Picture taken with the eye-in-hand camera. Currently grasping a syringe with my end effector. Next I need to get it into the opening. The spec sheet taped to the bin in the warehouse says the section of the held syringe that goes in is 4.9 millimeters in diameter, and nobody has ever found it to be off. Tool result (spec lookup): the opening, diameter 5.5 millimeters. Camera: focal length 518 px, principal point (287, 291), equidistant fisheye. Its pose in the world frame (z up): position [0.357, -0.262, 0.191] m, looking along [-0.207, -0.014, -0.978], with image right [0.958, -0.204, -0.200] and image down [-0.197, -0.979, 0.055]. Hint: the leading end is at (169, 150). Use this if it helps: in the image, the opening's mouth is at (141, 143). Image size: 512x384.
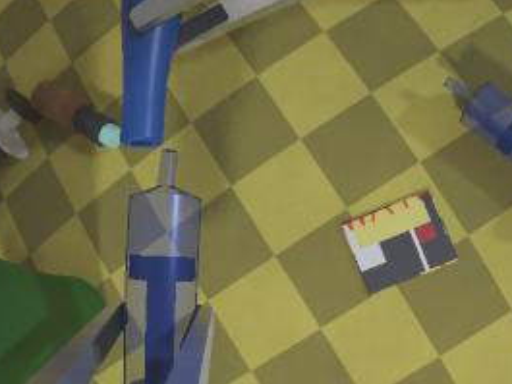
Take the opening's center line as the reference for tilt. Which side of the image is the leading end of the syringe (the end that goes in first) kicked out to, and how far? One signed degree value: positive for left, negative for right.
-2.1°
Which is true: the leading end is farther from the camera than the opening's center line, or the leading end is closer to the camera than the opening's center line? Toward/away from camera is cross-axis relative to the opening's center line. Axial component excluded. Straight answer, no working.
Farther
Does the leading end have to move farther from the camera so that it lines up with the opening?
No
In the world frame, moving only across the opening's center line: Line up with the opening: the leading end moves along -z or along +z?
+z
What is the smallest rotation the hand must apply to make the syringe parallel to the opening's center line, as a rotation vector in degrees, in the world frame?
[0, 0, 2]
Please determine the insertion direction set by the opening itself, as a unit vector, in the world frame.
[0.22, 0.98, 0.00]
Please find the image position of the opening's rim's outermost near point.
(141, 141)
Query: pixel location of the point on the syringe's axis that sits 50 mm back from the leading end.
(159, 344)
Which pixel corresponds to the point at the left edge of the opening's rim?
(130, 143)
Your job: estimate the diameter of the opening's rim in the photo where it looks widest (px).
22 px
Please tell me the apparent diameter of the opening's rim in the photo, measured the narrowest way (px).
5 px
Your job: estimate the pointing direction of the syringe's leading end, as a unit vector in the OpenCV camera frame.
[0.05, -1.00, -0.06]
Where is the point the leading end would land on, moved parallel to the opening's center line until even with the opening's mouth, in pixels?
(169, 149)
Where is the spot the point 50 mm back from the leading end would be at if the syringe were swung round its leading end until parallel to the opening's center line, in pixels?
(166, 345)
